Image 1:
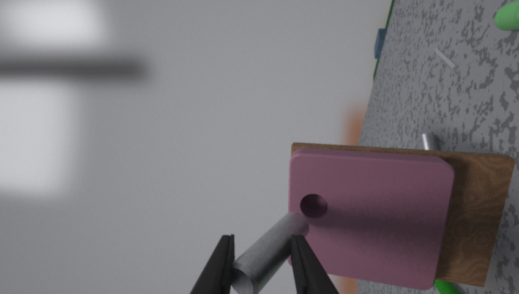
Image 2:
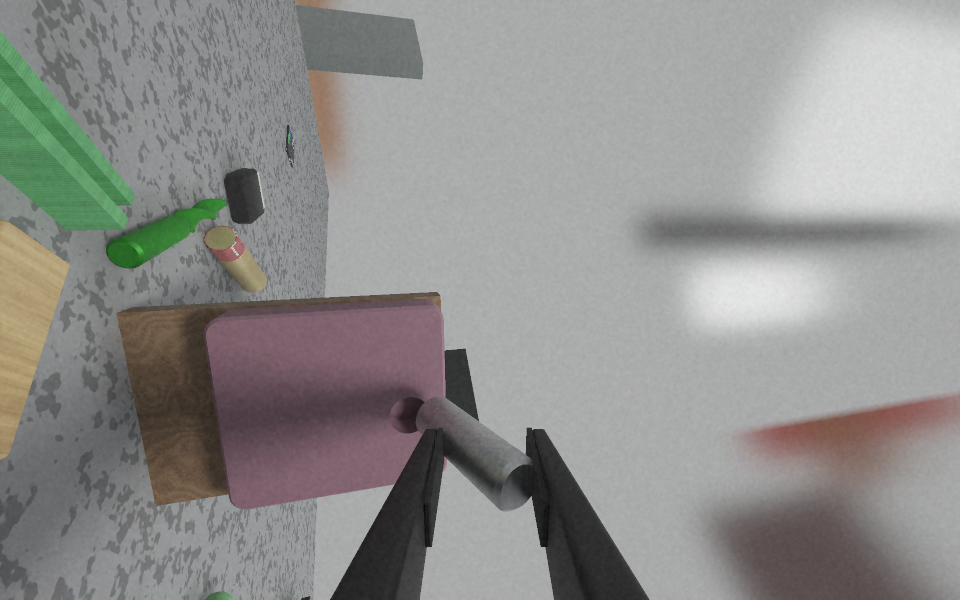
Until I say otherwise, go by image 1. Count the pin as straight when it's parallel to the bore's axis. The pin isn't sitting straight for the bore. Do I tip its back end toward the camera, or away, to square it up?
Toward
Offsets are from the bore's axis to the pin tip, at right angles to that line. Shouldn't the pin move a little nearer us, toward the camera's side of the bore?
Yes
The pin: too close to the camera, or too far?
Too far
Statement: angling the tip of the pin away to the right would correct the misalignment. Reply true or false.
false
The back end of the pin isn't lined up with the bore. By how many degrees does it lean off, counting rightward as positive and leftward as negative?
-19°
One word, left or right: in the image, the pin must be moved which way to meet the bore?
right
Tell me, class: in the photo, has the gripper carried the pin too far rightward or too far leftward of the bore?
It has carried it too far leftward.
